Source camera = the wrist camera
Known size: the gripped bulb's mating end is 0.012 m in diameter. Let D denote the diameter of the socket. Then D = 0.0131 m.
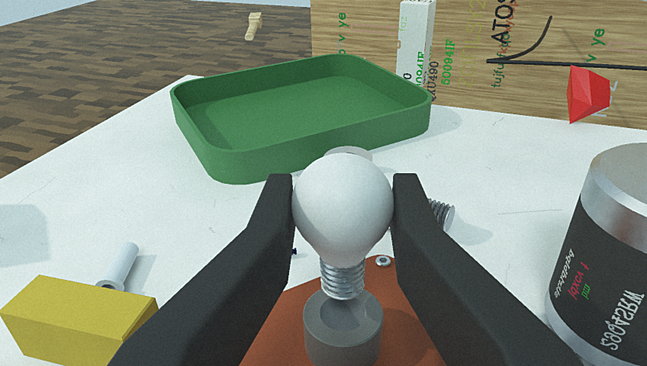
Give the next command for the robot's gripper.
It's lined up and straight, so guide it straight in.
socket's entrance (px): (342, 312)
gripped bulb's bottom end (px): (342, 284)
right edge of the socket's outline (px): (366, 312)
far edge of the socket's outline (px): (342, 295)
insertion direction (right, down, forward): [0.03, 0.84, 0.55]
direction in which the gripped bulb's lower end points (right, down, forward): [0.03, 0.84, 0.54]
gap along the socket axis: 1.06 cm
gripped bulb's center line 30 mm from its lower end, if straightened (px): (342, 192)
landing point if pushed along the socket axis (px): (342, 312)
